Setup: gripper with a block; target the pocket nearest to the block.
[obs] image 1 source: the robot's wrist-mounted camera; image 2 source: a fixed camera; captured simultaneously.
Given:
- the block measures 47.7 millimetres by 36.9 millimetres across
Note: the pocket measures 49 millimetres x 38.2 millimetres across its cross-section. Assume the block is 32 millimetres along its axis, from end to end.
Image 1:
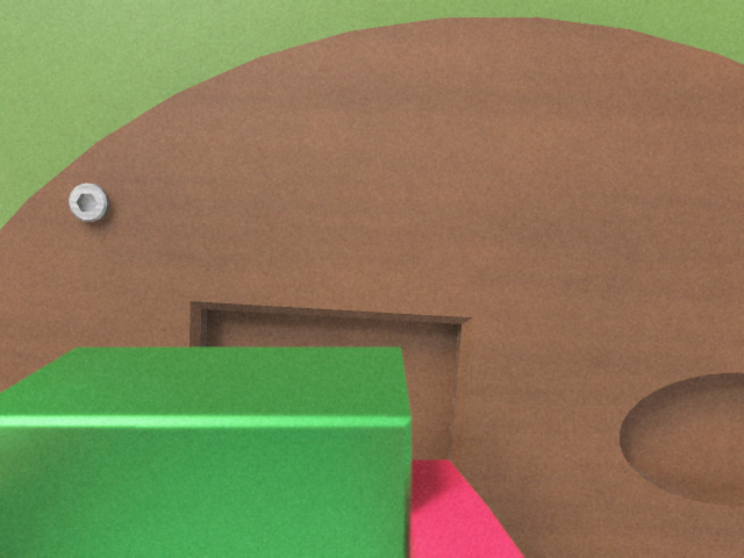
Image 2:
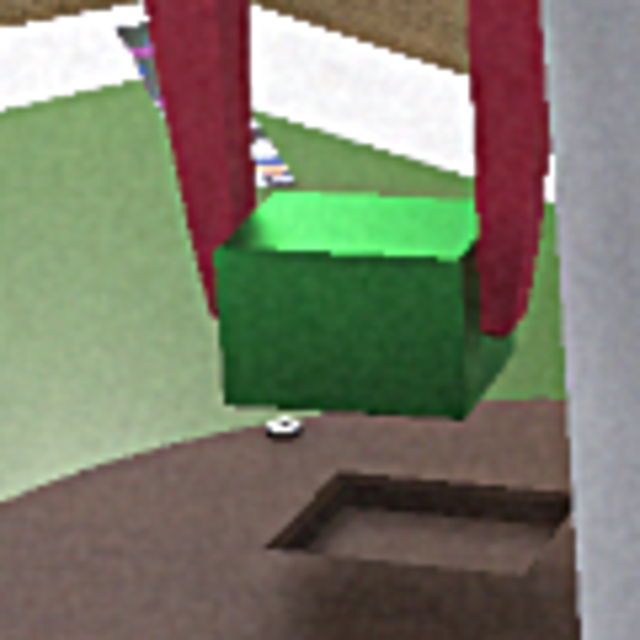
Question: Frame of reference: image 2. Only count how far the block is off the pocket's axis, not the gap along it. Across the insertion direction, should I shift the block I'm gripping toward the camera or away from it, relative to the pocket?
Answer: I should shift it toward the camera.
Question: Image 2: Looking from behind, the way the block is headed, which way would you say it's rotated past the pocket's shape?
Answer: Counterclockwise.
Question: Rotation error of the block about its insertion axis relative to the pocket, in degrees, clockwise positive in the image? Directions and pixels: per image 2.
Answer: -3
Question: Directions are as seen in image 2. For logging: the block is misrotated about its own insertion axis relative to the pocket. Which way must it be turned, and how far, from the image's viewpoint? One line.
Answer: clockwise 3 degrees
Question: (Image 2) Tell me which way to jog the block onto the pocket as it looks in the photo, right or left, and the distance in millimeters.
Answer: Right, 10 millimeters
